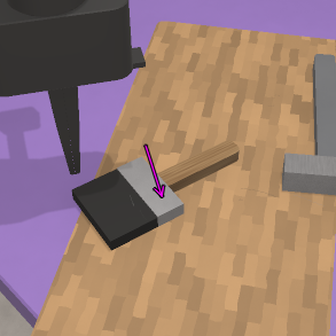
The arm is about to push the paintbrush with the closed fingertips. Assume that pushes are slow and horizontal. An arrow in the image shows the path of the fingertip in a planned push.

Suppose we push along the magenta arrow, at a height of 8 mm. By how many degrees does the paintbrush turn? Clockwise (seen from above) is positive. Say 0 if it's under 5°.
15
